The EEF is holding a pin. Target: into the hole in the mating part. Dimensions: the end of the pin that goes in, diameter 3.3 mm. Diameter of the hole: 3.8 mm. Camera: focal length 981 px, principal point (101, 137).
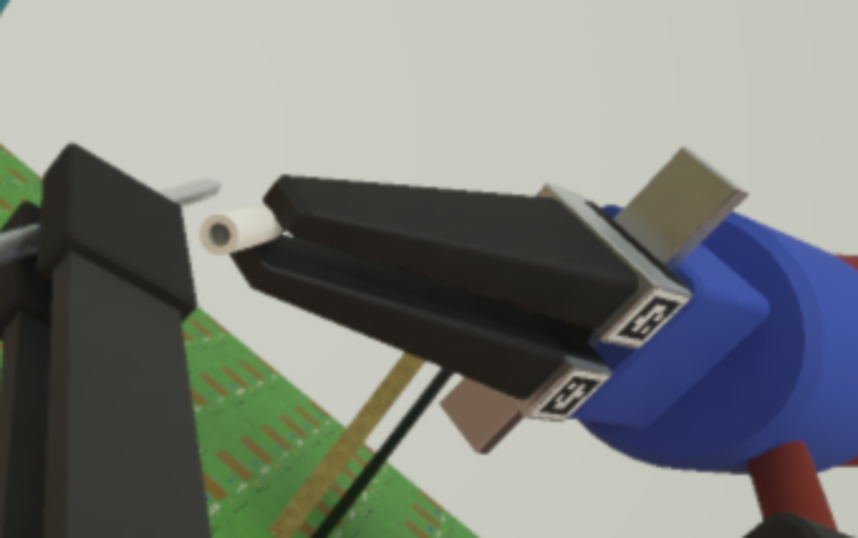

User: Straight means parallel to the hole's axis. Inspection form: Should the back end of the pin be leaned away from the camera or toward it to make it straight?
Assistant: The back end should be leaned 5° toward the camera.
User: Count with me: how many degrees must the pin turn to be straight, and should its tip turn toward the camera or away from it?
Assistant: 5 degrees, away from the camera.
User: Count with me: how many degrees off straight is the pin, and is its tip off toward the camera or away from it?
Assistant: 5 degrees, toward the camera.
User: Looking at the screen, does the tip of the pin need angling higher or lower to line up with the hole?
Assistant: Lower
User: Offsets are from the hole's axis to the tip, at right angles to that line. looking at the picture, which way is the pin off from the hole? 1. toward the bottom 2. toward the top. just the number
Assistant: 2
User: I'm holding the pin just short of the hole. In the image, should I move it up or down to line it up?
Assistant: down
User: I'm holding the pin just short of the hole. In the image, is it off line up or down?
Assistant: up
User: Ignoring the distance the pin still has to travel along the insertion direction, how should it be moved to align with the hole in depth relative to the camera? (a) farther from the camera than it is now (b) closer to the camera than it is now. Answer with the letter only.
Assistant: a
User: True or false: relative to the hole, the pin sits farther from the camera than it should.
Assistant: False
